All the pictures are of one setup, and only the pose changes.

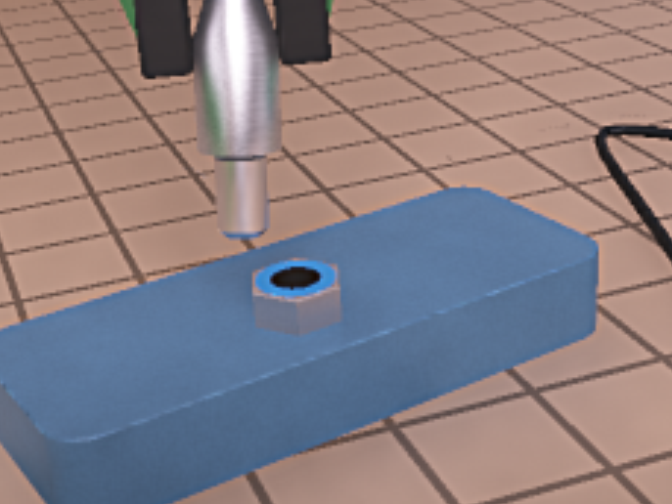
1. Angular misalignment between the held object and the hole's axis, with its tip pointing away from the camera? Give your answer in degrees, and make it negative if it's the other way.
-10
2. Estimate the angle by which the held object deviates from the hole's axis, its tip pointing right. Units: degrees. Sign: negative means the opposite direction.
-3
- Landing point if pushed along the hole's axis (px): (251, 308)

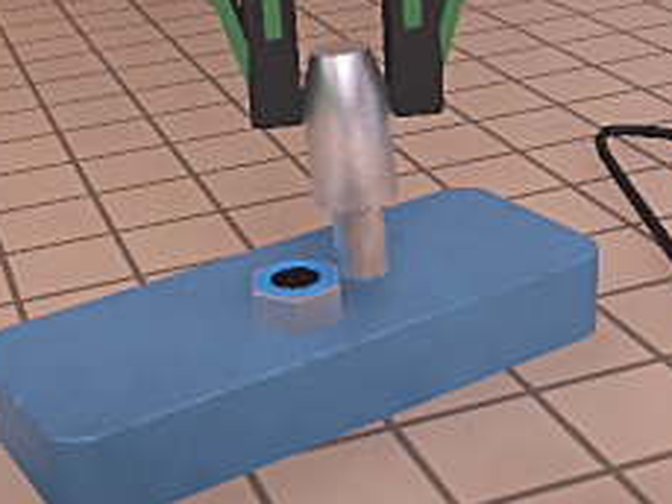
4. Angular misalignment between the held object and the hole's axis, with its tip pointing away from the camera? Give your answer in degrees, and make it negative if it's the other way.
0
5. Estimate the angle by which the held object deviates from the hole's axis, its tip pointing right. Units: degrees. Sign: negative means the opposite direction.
3
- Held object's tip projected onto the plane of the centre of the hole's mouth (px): (366, 303)

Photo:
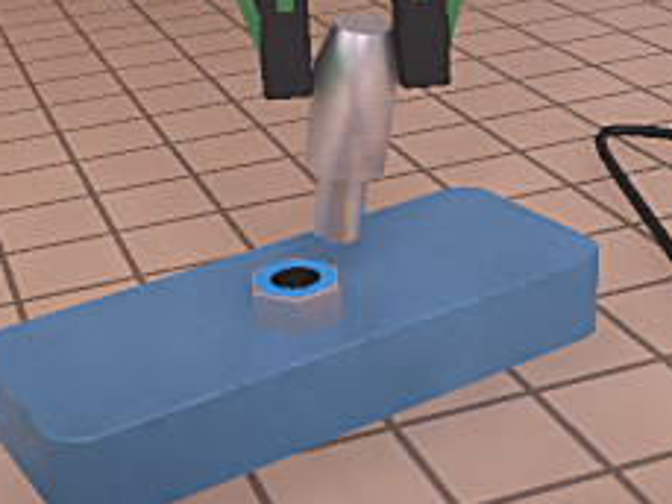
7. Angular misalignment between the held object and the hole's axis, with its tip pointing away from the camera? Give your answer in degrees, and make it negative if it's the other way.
7
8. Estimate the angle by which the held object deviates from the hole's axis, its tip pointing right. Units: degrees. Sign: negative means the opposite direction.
-9
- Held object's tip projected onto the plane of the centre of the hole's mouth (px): (337, 277)

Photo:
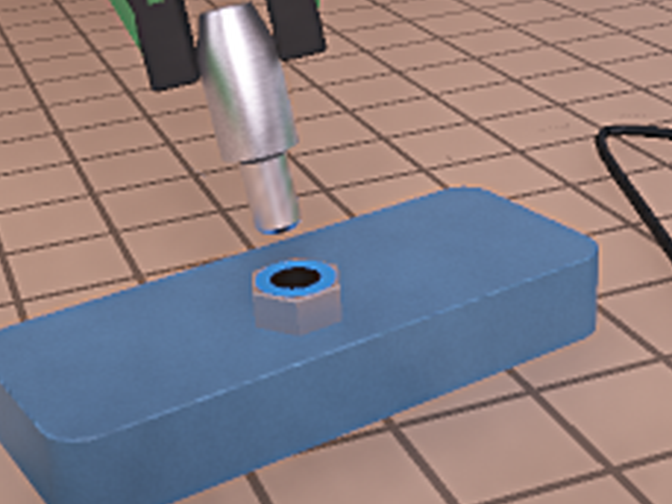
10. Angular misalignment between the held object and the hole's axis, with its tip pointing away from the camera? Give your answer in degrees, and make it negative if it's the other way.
-10
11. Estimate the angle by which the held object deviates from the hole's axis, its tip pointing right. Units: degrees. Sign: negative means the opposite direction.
9
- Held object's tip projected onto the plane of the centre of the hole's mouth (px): (284, 278)

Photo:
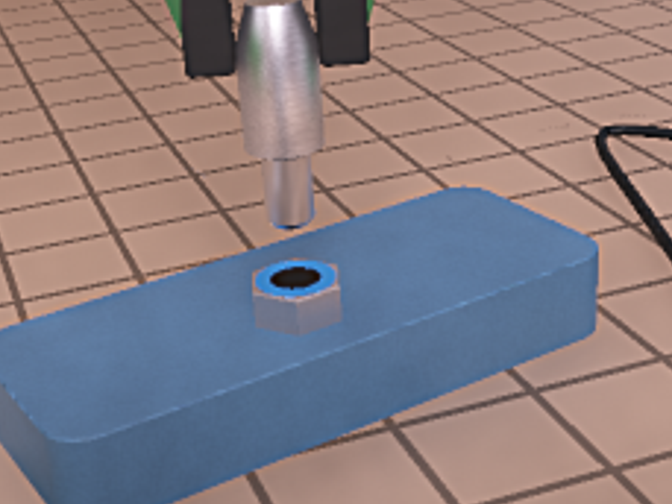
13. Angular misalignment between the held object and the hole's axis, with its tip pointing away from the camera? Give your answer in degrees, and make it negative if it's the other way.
0
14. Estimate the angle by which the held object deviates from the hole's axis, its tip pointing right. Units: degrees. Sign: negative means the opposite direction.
0
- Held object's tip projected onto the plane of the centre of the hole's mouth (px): (295, 278)

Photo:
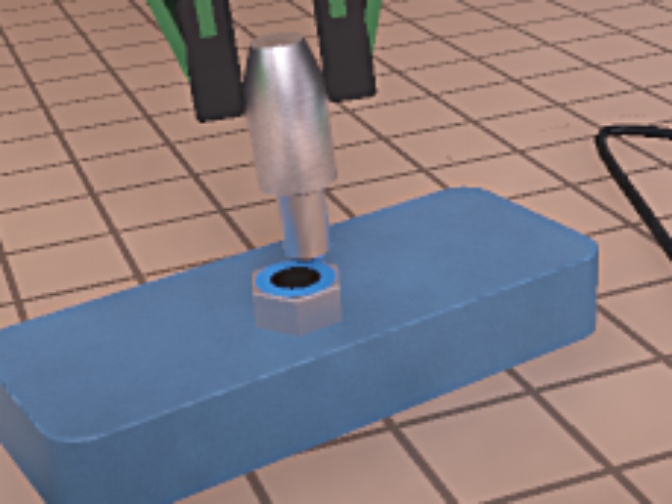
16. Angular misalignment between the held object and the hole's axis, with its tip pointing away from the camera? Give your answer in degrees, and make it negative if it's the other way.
0
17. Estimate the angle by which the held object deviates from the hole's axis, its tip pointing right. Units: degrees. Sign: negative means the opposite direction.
4
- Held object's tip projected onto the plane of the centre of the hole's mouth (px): (310, 276)

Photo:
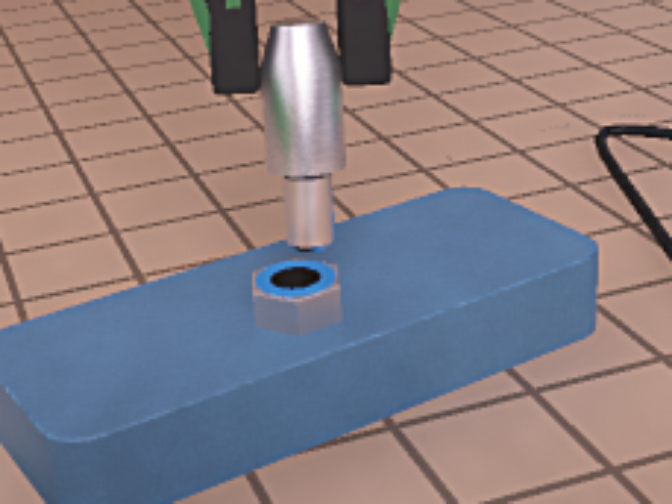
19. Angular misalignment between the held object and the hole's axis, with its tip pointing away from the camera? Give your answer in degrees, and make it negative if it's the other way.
-8
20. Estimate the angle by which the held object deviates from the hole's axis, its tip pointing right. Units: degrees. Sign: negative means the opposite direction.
-1
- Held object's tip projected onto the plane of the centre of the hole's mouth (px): (313, 274)
